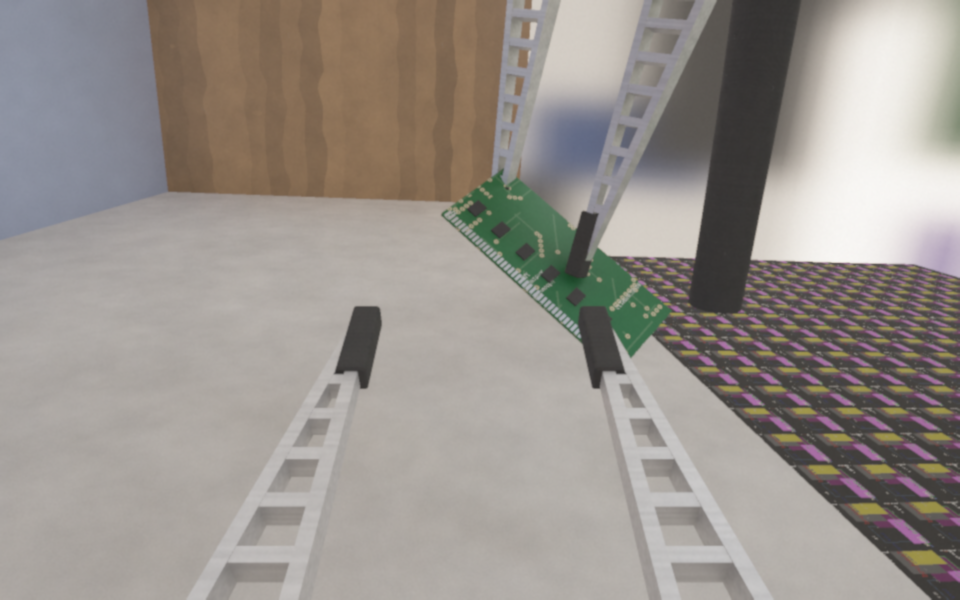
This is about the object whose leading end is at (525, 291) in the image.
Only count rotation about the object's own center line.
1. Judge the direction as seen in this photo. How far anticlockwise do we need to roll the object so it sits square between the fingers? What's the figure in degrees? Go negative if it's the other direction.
+29

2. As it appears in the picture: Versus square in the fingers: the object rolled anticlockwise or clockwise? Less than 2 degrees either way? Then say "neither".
Clockwise

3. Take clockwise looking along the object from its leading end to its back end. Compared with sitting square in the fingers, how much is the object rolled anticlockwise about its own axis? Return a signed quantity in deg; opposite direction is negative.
-29

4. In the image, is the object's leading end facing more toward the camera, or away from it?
Toward
